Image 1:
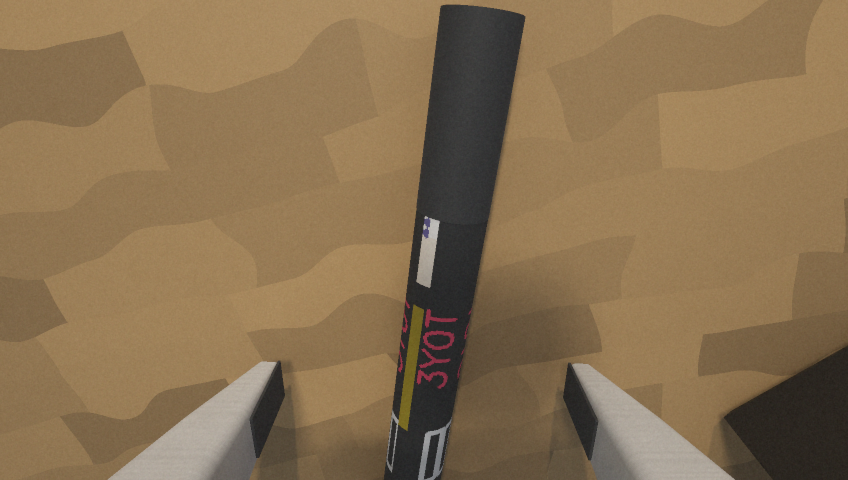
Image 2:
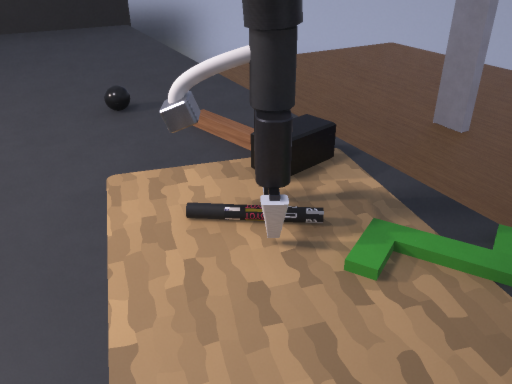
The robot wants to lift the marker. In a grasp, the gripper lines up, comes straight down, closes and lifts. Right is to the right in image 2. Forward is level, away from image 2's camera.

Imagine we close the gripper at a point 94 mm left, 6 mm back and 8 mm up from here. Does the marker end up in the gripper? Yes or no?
No
